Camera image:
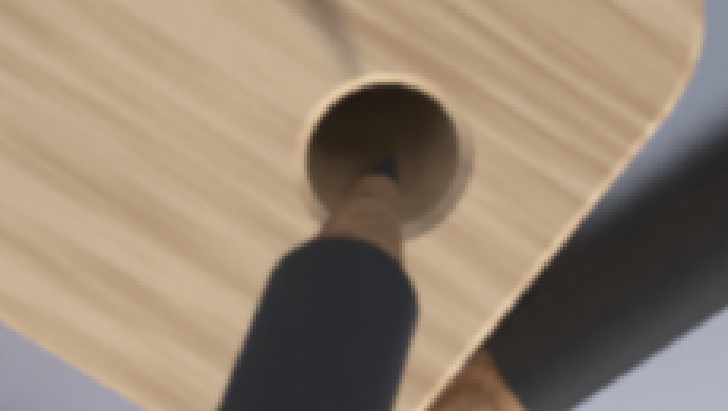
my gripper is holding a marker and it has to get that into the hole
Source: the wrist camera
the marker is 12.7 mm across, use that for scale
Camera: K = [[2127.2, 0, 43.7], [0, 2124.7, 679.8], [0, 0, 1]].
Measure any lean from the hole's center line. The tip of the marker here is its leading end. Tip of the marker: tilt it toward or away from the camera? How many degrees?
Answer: Away, 3°

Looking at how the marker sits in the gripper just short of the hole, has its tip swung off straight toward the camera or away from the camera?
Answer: Its tip has swung 3° toward the camera.

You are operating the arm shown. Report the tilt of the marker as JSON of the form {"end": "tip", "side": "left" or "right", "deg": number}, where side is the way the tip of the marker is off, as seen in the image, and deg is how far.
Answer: {"end": "tip", "side": "right", "deg": 14}

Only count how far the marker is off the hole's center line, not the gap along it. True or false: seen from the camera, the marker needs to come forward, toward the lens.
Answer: False
